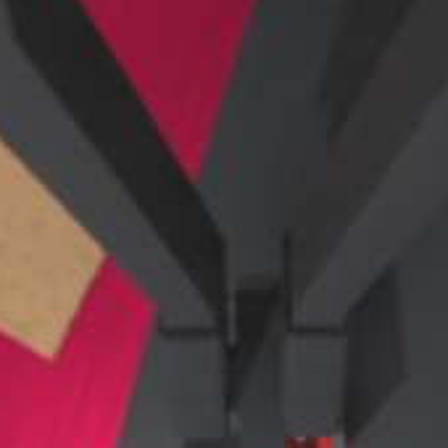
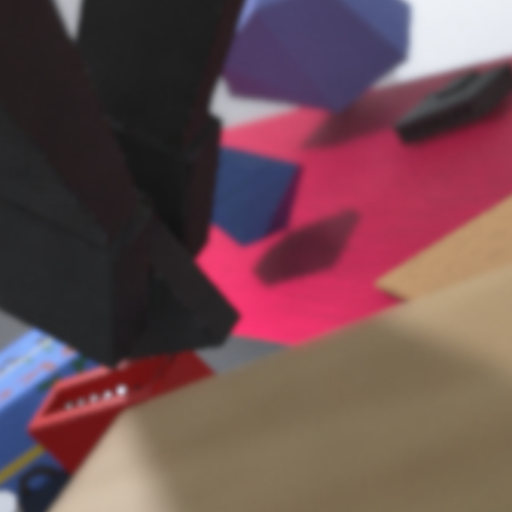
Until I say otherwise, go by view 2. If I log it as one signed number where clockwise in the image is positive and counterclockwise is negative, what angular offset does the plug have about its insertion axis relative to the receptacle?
7.1°
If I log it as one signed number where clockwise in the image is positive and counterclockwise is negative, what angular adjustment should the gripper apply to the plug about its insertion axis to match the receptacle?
-7.1°
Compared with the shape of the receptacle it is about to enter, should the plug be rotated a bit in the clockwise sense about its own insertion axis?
No
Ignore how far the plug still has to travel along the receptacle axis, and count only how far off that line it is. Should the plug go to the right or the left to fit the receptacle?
It should go to the left.
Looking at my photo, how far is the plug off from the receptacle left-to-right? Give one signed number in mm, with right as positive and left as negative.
+11 mm
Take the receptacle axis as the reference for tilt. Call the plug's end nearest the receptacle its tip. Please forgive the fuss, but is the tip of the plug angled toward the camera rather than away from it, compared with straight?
No
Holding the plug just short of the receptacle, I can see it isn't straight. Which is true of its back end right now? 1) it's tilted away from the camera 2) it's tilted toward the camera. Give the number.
2
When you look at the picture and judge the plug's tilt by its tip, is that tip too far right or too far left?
The tip is too far left.
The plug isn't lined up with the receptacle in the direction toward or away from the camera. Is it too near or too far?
Too near
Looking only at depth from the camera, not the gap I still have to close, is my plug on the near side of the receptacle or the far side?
It's on the near side.
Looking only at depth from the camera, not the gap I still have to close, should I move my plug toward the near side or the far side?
Toward the far side.
